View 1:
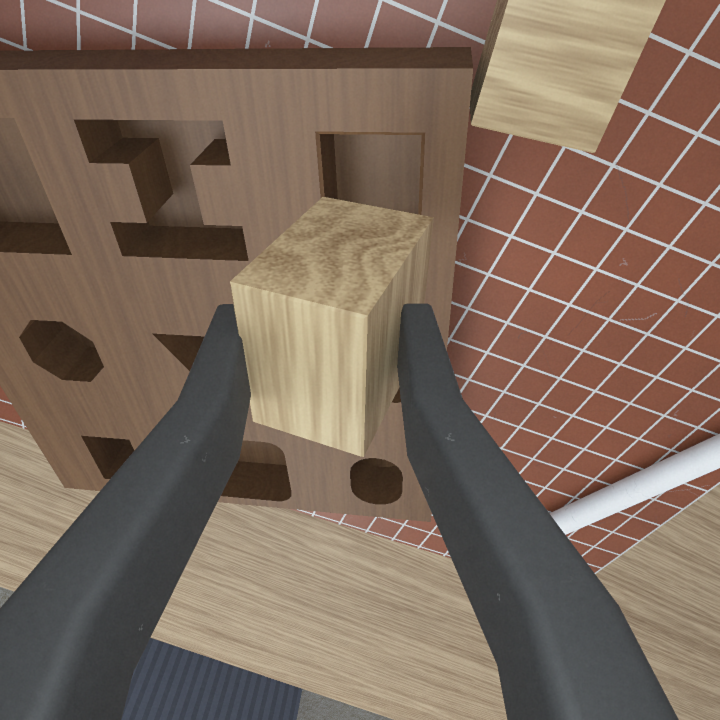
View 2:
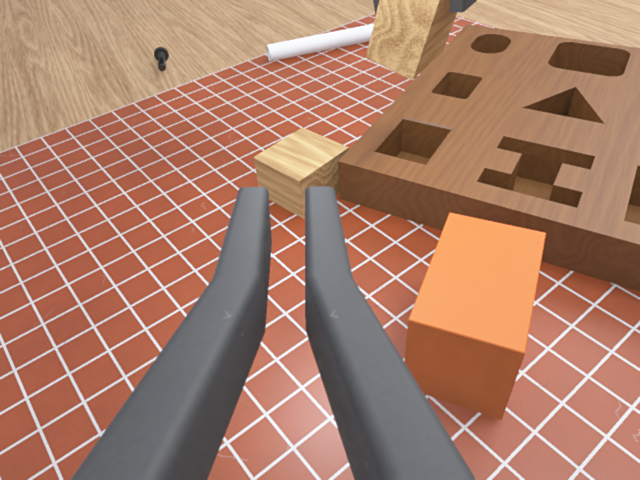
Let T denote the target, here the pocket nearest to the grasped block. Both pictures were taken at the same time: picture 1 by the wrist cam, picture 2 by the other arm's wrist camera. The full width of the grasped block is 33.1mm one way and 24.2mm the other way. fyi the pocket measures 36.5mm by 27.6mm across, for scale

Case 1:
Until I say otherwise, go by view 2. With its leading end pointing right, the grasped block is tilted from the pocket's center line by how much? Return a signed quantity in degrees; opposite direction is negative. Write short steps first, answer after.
Leading end at (405, 55)
20 mm back along its center line: (417, 13)
If it were straight, that would be at (407, 10)
The difference has a component of 10.6 px right
At about 2.33 px/mm, that's 10.6 / 2.33 = 4.5 mm
Its back end leans asin(4.5 / 20) = 13° that way, so its leading end points left
Answer: -13

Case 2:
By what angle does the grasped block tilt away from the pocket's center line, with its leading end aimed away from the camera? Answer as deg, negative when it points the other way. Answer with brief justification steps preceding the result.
Leading end at (405, 55)
20 mm back along its center line: (417, 13)
If it were straight, that would be at (407, 10)
The difference has a component of 1.8 px towards the camera
At about 0.82 px/mm, that's 1.8 / 0.82 = 2.2 mm
Its back end leans asin(2.2 / 20) = 6° that way, so its leading end points away from the camera
Answer: 6

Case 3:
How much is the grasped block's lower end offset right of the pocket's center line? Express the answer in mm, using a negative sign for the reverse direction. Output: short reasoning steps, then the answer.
Leading end at (405, 55), pocket at (413, 139)
Gap along the axis ≈ 44.6 mm
Pushed straight in, it lands at (400, 138)
Its miss has a component of 12.8 px left
Scale that way ≈ 1.95 px/mm
Offset = 12.8 / 1.95 = 6.6 mm
Answer: -6.6

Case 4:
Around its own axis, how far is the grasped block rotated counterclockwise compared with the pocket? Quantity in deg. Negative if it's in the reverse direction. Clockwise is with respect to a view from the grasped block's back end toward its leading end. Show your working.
Across its leading end, its midline runs from (383, 44) to (427, 65)
Matched to the pocket, that would run from (383, 45) to (427, 65)
So it's rolled about 2° clockwise
Answer: -2
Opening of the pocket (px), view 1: (370, 200)
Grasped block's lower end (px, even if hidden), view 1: (374, 275)
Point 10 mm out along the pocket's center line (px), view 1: (366, 215)
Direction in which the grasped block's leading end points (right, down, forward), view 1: [0.37, -0.60, 0.71]
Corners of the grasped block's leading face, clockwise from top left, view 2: (366, 58), (399, 32), (441, 52), (411, 80)
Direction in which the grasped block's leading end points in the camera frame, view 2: [-0.15, 0.62, 0.77]
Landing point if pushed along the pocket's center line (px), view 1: (391, 192)

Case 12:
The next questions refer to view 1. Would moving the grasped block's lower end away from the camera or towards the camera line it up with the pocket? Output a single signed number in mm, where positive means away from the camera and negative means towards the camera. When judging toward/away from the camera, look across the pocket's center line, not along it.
3.9
